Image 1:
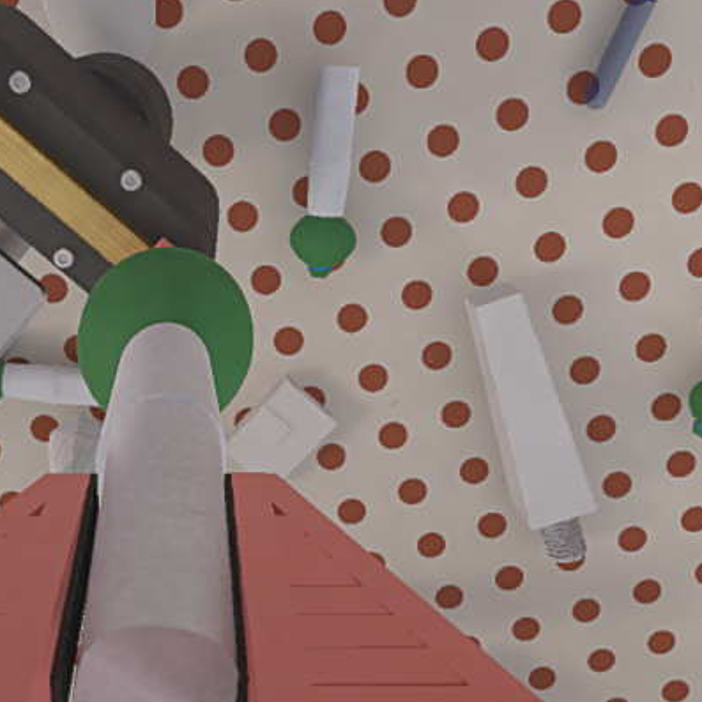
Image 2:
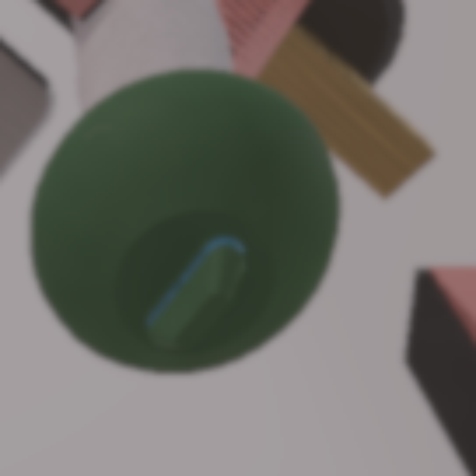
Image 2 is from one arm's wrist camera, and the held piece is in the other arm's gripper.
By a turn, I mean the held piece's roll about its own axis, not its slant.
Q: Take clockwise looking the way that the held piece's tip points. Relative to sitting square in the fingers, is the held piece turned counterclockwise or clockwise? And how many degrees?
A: Clockwise, 10 degrees

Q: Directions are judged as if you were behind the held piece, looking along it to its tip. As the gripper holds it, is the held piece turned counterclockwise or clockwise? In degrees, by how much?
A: Clockwise, 10 degrees

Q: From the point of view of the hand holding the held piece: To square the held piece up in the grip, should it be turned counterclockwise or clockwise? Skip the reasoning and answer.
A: Counterclockwise

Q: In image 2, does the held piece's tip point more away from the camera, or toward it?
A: Toward
